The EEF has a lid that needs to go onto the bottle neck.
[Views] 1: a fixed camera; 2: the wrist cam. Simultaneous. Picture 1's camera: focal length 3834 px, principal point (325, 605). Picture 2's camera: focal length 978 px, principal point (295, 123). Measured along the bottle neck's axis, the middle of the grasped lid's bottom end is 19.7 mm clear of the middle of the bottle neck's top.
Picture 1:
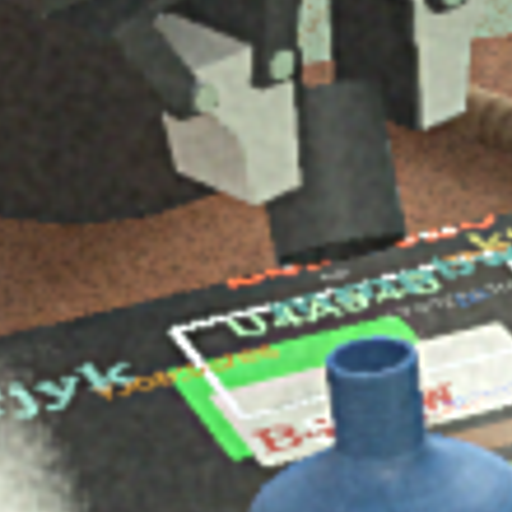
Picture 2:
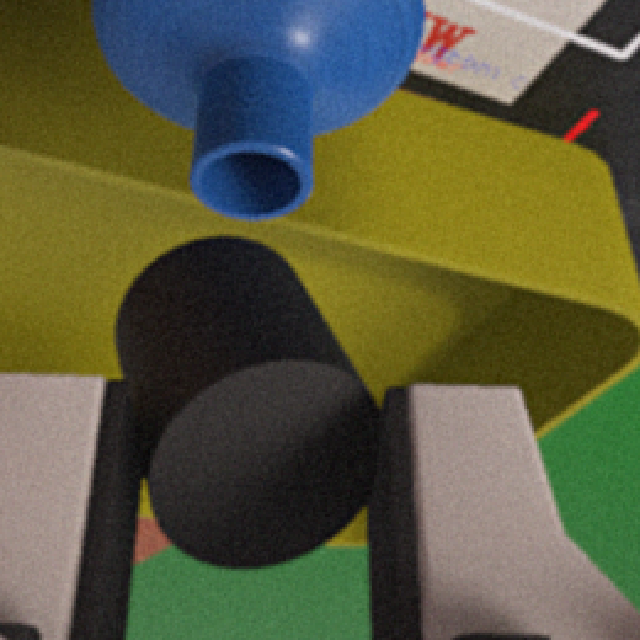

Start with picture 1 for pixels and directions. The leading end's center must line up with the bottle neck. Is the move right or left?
Right
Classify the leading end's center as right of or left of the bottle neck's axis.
Left
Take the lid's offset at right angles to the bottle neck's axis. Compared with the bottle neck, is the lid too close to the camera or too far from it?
Too close
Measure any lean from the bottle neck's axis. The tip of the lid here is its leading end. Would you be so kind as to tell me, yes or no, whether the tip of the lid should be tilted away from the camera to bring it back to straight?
Yes
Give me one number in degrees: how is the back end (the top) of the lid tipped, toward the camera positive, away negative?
-32°
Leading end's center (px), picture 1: (342, 251)
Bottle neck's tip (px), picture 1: (371, 355)
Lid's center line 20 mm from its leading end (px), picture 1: (318, 128)
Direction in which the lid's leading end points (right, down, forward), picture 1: [0.19, 0.98, -0.05]
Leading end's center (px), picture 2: (212, 323)
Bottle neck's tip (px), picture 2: (251, 184)
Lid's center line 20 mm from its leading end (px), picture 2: (257, 434)
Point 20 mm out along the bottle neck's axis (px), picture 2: (243, 326)
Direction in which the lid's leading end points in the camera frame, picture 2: [-0.28, -0.32, 0.90]
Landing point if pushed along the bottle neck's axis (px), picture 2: (223, 183)
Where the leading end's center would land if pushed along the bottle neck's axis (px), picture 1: (355, 363)
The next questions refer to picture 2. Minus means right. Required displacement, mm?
-3.4 mm
